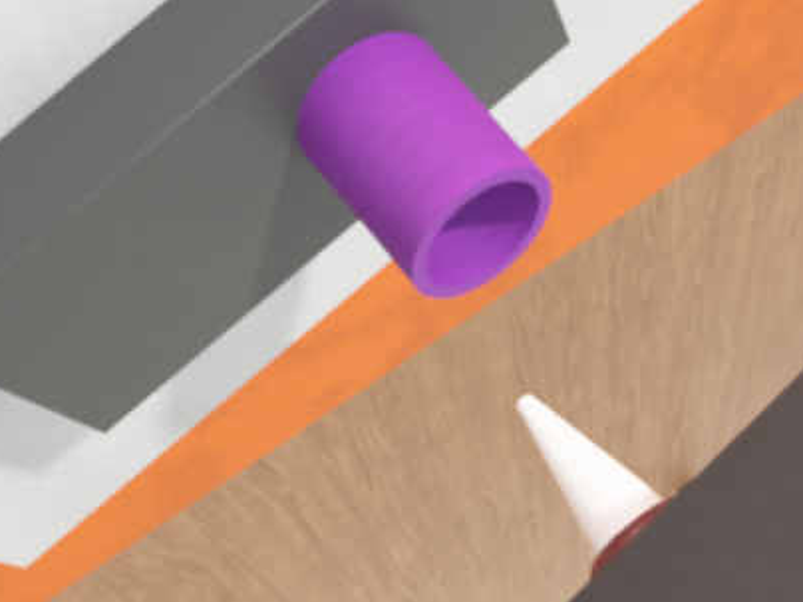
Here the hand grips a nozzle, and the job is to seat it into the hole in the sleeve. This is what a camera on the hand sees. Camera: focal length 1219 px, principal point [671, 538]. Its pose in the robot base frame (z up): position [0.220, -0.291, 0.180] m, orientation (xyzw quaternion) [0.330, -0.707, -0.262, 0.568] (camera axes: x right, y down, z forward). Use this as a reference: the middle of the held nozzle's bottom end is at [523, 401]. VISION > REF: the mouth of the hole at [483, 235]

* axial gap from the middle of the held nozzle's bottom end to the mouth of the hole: 20.2 mm

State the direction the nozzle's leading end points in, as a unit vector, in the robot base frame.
[0.00, 0.00, -1.00]
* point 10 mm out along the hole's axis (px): [539, 299]
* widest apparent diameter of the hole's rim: 138 px
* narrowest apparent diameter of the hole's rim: 69 px

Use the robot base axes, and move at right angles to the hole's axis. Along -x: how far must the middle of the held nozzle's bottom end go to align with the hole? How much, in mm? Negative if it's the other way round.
5.9

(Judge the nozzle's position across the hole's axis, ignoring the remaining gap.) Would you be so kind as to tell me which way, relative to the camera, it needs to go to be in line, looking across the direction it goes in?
Away from the camera
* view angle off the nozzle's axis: 68 deg
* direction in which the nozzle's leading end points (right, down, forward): [-0.63, -0.74, 0.22]

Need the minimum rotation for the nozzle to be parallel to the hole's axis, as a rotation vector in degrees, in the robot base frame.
[0, 0, 0]
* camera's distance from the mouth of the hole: 13.9 cm
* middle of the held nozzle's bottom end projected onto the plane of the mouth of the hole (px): [407, 262]
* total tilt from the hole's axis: 0 deg
